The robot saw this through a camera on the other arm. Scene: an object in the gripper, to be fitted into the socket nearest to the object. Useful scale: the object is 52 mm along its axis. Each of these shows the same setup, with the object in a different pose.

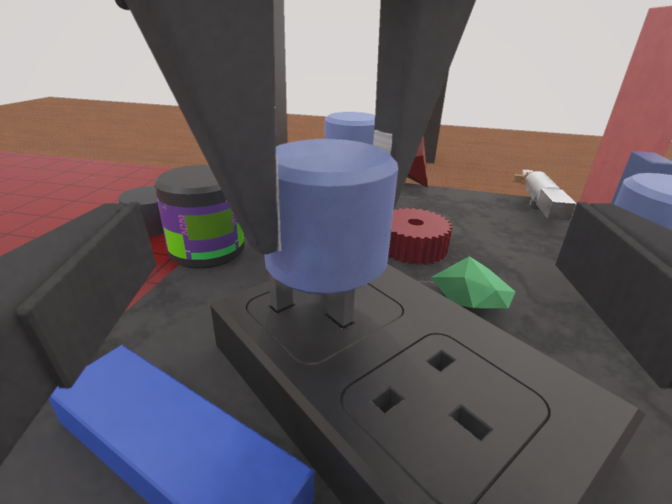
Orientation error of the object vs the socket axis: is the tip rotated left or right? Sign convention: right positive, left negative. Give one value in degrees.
0.0
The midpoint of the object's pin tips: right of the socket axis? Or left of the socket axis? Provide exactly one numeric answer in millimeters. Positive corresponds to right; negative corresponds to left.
0.0
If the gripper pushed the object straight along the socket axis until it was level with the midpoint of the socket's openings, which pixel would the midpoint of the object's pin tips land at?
[325, 307]

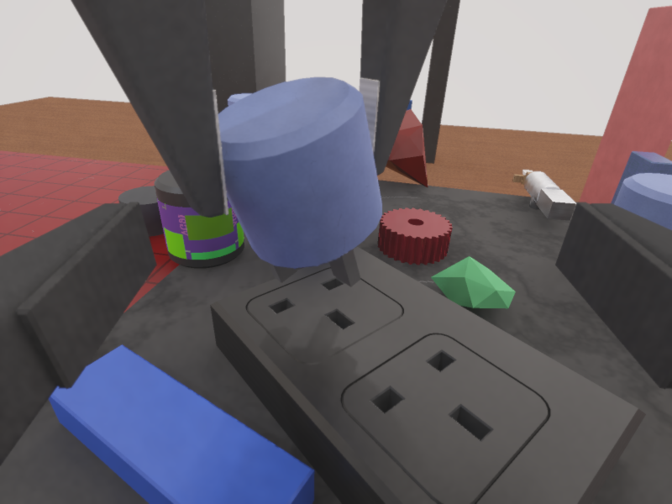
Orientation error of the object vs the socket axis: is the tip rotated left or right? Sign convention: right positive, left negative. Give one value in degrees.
+14.8
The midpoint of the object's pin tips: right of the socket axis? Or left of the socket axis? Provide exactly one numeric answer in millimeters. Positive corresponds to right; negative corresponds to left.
+1.5
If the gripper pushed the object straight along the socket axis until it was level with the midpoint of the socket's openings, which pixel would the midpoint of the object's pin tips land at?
[329, 310]
